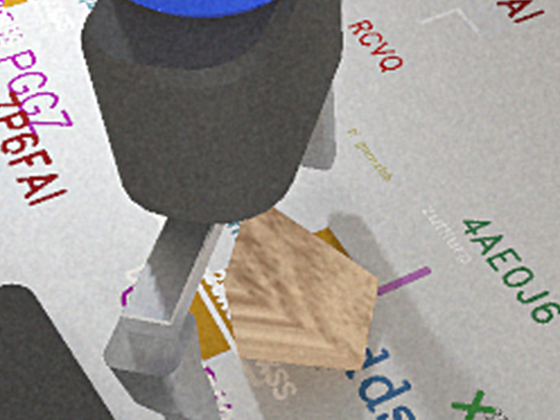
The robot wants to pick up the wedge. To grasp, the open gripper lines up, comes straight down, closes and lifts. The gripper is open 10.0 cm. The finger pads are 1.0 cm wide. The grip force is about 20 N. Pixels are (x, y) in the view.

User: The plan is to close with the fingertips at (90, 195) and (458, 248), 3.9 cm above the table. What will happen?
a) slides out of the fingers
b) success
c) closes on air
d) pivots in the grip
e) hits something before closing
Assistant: c
